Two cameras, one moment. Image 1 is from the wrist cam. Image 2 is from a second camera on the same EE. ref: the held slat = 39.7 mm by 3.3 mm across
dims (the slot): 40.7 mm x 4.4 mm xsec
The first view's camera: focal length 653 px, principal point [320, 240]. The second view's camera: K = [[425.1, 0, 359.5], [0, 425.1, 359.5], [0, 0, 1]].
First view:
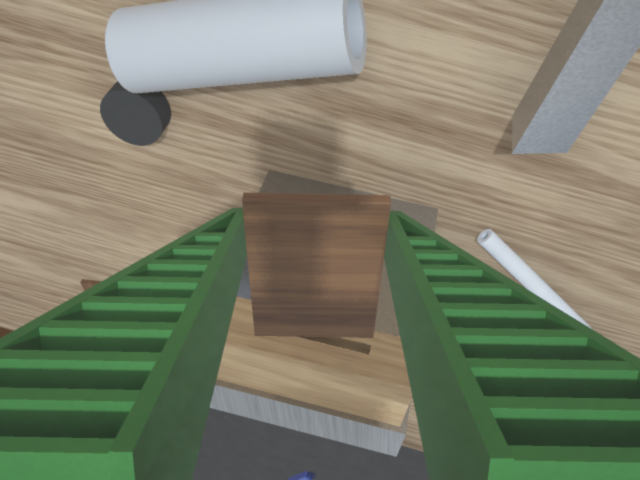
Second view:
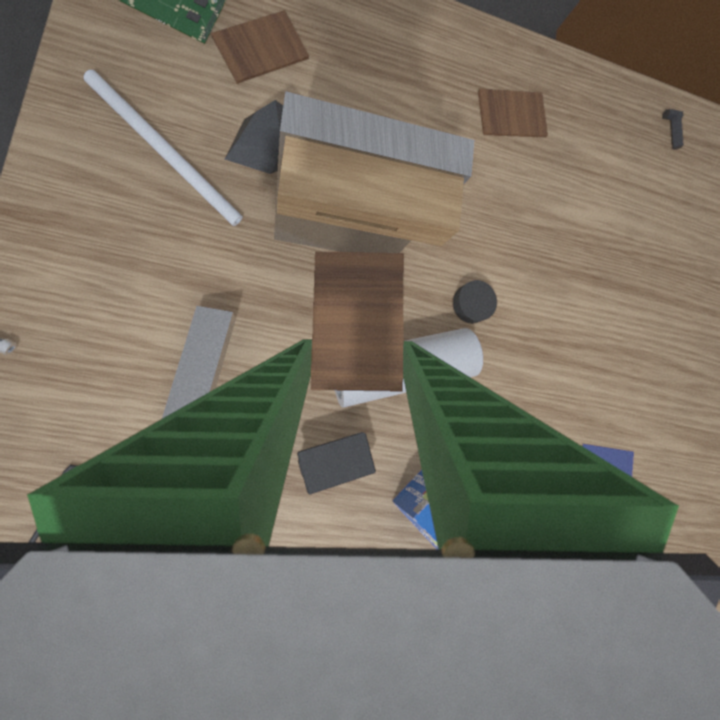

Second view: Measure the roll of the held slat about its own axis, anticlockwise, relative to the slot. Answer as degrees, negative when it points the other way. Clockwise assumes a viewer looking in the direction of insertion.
12
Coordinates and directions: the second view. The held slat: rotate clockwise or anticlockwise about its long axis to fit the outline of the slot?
clockwise
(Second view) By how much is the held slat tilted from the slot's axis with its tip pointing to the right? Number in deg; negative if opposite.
-5
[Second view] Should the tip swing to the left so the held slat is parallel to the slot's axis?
no
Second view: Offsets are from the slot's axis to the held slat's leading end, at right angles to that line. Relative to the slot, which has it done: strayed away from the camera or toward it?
toward
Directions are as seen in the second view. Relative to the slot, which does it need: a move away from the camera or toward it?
away
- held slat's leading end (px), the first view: [314, 333]
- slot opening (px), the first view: [317, 336]
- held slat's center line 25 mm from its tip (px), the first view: [315, 285]
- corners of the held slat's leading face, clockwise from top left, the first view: [255, 328], [372, 330], [373, 338], [254, 336]
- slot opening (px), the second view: [357, 221]
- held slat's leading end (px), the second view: [359, 253]
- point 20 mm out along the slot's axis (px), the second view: [353, 261]
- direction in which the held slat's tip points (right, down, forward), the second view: [0.02, -0.99, 0.11]
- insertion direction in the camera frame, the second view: [0.11, -0.99, 0.11]
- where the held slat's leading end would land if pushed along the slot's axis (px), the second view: [364, 209]
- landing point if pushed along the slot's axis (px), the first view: [308, 367]
